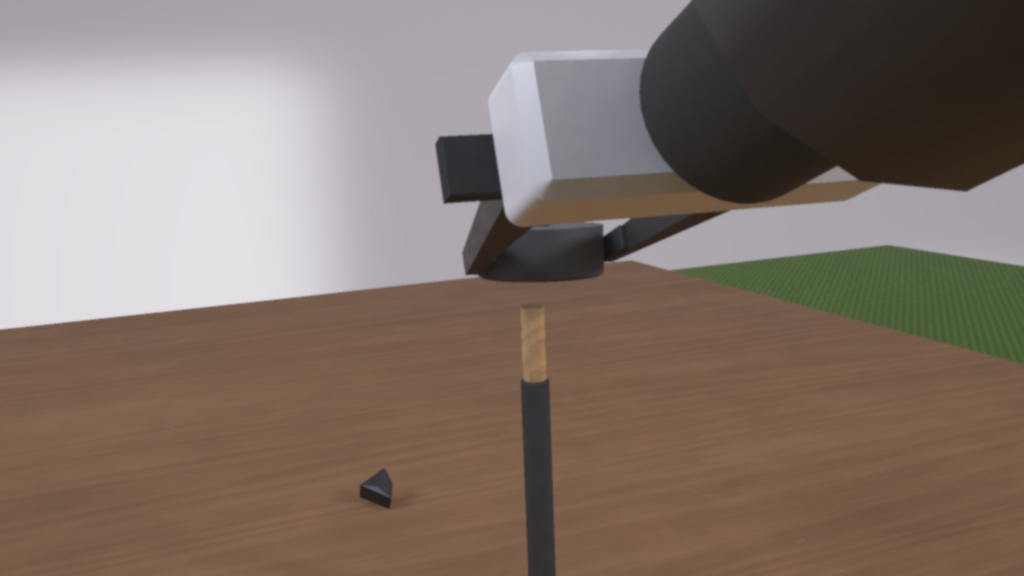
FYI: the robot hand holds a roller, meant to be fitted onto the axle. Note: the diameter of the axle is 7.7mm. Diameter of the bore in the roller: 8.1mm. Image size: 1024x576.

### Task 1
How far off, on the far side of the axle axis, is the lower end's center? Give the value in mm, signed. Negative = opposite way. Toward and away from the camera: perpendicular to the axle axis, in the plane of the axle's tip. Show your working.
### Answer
Lower end at (540, 275), axle at (532, 306)
Gap along the axis ≈ 8.8 mm
Pushed straight on, it lands at (541, 300)
Its miss has a component of 5.7 px to the far side
Scale that way ≈ 0.61 px/mm
Offset = 5.7 / 0.61 = 9.3 mm
Answer: +9.3
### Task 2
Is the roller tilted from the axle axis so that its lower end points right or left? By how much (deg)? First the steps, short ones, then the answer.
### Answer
Lower end at (540, 275)
10 mm back along its center line: (540, 245)
If it were straight, that would be at (539, 246)
The difference has a component of 0.3 px right
At about 2.96 px/mm, that's 0.3 / 2.96 = 0.1 mm
Its top leans asin(0.1 / 10) = 1° that way, so its lower end points left
Answer: 1° left
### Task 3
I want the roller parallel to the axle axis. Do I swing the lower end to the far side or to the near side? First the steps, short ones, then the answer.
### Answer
If it were straight, the roller would be seen about 80° from end-on
It's seen about 84° from end-on
Its top leans 84 - 80 = 4° to the far side, so its lower end points to the near side
Answer: far side
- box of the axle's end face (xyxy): [520, 304, 543, 309]
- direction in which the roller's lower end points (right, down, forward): [0.03, 0.99, 0.12]
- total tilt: 4°
